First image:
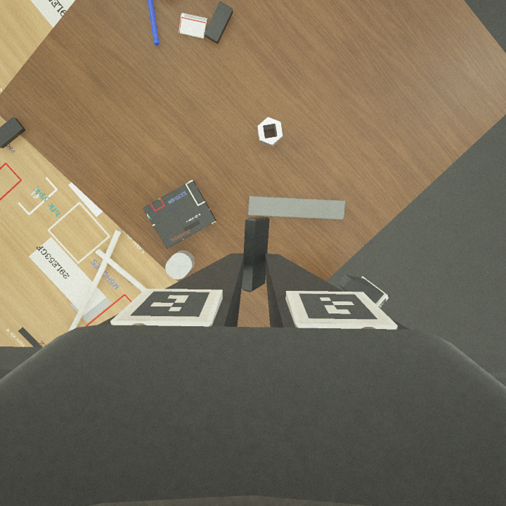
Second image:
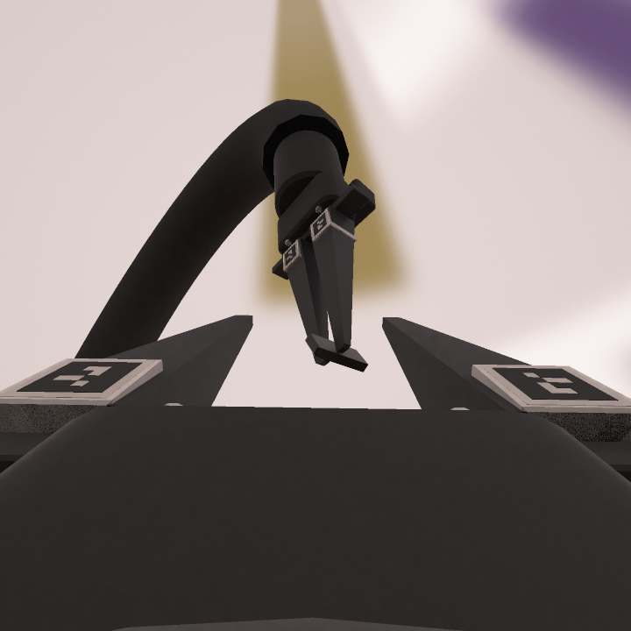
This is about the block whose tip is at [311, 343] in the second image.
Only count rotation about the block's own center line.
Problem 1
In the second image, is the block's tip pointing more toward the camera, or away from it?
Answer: toward
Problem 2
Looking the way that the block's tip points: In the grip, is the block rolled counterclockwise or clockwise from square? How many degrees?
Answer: clockwise, 27 deg
